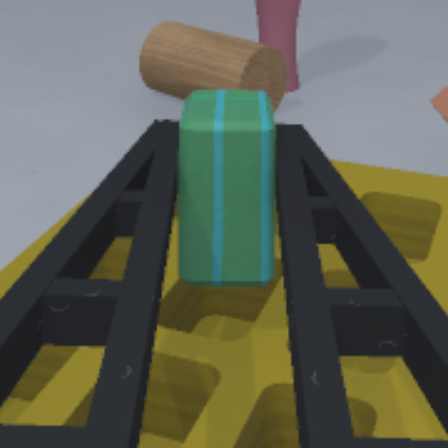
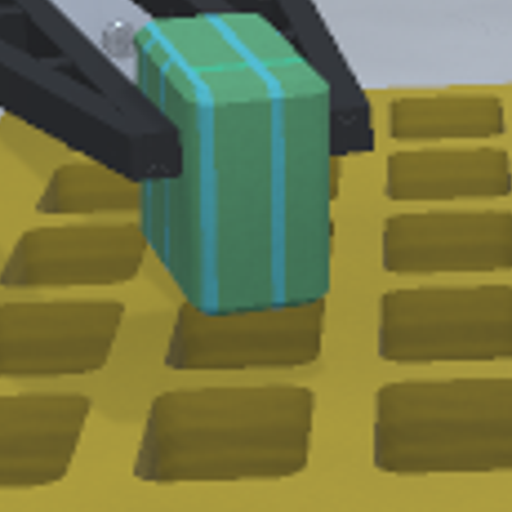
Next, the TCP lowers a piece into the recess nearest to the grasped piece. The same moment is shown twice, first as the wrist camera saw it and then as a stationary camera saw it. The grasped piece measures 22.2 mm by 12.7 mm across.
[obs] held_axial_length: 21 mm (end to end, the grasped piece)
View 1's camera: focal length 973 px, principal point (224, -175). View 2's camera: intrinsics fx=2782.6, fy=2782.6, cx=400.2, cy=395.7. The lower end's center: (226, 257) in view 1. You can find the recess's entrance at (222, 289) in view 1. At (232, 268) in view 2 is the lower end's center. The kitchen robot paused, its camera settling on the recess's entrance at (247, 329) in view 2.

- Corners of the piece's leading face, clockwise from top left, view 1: (191, 231), (263, 232), (268, 286), (184, 285)
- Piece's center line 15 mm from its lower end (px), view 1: (227, 146)
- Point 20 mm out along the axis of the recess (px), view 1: (223, 150)
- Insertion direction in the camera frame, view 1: [-0.01, 1.00, 0.05]
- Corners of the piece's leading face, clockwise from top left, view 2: (148, 235), (258, 223), (322, 303), (205, 317)
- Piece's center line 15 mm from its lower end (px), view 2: (230, 112)
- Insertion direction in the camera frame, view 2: [0.04, 0.95, 0.31]
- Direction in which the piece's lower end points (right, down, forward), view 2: [-0.01, 0.91, 0.42]
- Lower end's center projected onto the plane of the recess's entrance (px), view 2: (236, 326)
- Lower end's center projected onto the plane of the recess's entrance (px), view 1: (226, 295)
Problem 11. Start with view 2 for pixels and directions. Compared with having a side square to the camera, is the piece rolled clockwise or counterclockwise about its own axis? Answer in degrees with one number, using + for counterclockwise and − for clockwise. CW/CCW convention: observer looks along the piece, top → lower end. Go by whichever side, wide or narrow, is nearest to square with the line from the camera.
+15
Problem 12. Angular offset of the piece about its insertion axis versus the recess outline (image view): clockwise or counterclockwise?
counterclockwise
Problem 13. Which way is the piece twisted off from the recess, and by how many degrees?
Counterclockwise, 19°
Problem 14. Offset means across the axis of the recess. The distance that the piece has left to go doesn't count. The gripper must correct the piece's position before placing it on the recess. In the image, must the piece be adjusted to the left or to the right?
To the right
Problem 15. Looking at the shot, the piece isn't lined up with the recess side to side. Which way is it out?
Left
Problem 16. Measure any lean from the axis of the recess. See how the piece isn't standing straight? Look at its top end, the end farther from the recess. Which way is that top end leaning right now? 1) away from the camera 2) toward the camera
2
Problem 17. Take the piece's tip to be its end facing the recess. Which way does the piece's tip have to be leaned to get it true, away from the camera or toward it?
Toward
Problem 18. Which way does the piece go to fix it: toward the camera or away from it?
Toward the camera, 1.3 mm.
